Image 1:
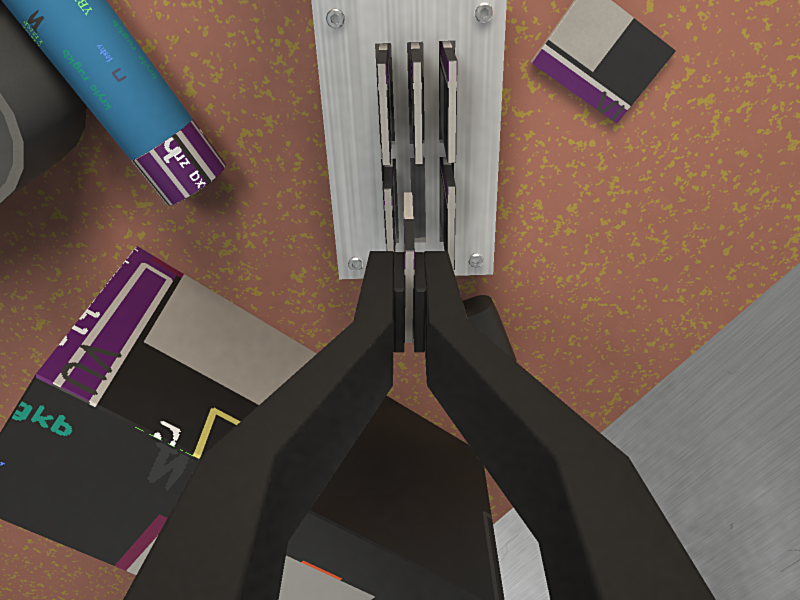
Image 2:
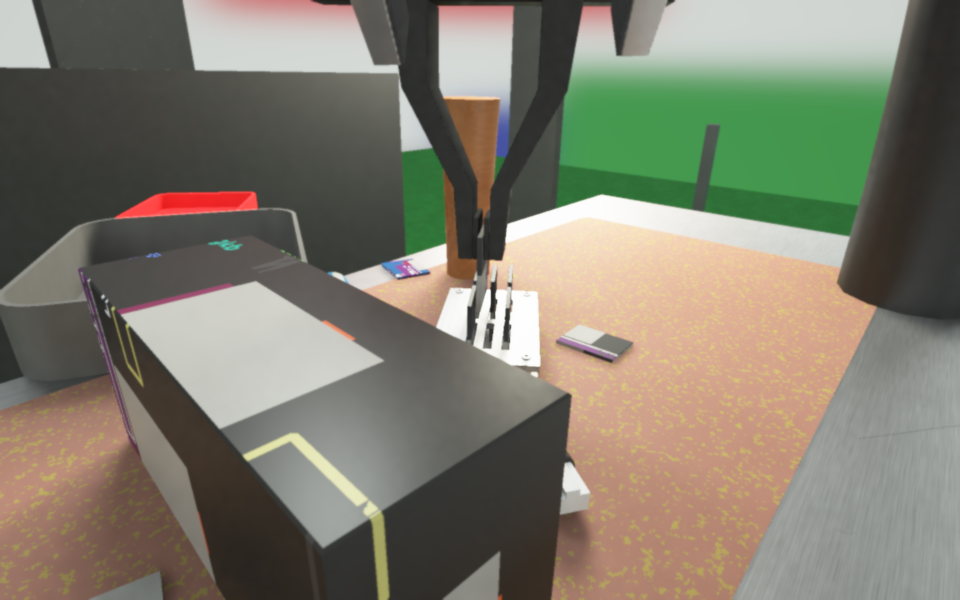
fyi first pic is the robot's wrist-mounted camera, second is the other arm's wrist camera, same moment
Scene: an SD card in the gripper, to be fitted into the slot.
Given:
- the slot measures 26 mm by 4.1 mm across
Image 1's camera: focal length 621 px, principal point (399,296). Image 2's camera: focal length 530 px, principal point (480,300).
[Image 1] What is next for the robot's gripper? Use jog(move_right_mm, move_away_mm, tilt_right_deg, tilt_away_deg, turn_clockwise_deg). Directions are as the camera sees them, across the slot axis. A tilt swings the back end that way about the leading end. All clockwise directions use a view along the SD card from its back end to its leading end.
jog(3.4, -1.8, 0, 0, -2)
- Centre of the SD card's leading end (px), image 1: (407,235)
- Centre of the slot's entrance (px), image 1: (418,201)
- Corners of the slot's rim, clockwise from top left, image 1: (410,158), (424,157), (426,242), (412,242)
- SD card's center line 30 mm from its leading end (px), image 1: (409,294)
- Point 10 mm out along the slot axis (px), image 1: (419,216)
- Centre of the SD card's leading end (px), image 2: (481,300)
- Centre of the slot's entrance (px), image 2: (489,335)
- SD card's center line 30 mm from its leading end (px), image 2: (483,234)
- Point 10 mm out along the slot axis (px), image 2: (489,315)
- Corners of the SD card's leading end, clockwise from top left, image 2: (482,290), (487,290), (480,312), (475,311)
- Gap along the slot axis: 17.7 mm
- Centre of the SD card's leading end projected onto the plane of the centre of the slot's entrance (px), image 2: (481,336)
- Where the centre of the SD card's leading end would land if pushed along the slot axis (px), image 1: (406,208)
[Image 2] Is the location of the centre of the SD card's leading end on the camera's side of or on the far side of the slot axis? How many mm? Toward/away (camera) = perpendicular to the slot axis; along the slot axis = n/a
Camera's side, 1.6 mm
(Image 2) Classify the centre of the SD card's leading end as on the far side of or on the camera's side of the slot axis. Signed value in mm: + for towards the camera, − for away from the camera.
+1.6
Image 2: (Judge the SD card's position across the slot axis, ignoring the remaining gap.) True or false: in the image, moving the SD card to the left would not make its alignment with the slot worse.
False
